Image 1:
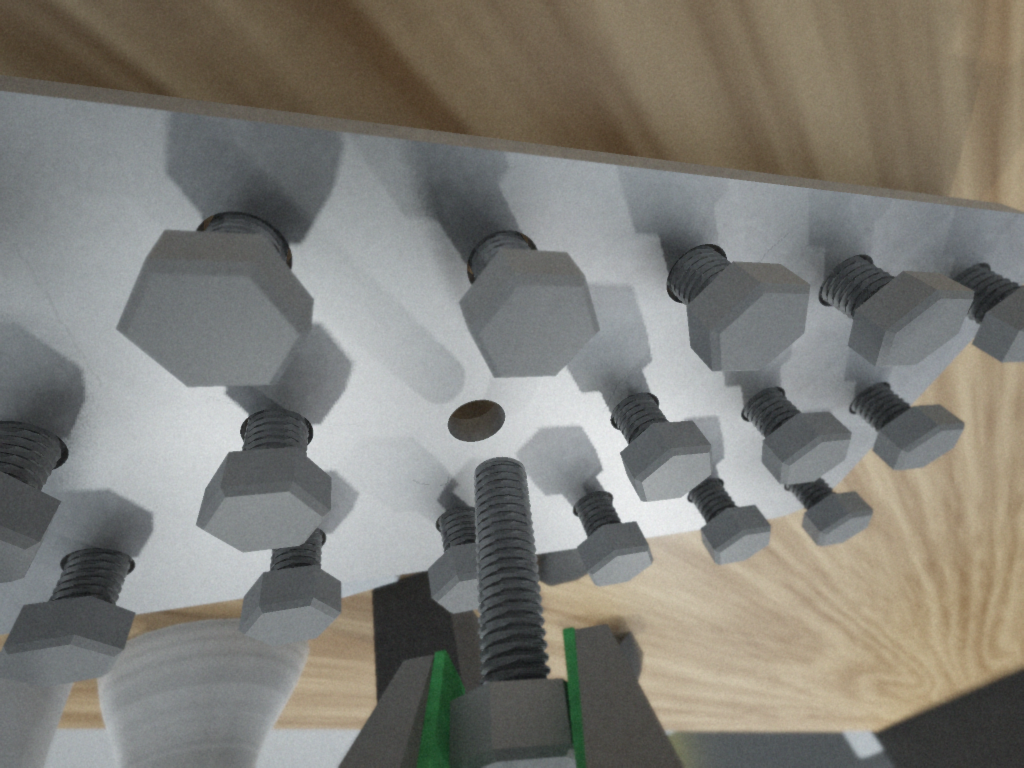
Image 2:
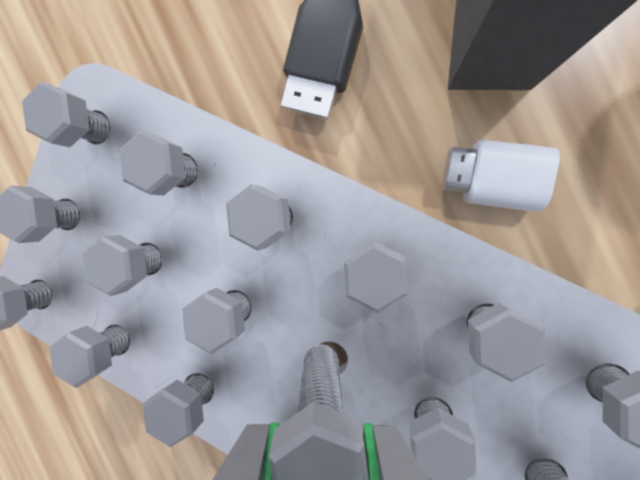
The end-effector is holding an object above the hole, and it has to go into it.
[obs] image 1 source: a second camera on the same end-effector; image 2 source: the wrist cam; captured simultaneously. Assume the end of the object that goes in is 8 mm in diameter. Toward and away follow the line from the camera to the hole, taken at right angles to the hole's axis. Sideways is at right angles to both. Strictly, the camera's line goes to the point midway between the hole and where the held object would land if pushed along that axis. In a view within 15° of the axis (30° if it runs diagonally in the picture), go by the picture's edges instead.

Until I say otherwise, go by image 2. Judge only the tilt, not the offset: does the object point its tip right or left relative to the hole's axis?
Left
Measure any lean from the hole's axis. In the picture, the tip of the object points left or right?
left
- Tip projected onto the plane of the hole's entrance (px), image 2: (327, 346)
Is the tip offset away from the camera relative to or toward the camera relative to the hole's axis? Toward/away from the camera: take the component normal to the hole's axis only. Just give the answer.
Toward
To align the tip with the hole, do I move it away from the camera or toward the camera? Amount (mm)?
Away, 3 mm
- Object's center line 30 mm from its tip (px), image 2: (320, 452)
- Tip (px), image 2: (321, 360)
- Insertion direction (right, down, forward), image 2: [0.18, -0.08, 0.98]
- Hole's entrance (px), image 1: (476, 421)
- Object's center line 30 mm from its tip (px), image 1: (518, 707)
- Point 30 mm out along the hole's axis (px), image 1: (530, 607)
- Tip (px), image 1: (499, 471)
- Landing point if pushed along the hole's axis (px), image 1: (487, 432)
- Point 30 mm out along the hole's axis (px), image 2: (302, 433)
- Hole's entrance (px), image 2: (330, 358)
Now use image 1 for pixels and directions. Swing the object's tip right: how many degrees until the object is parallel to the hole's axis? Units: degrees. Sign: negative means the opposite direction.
-10.2
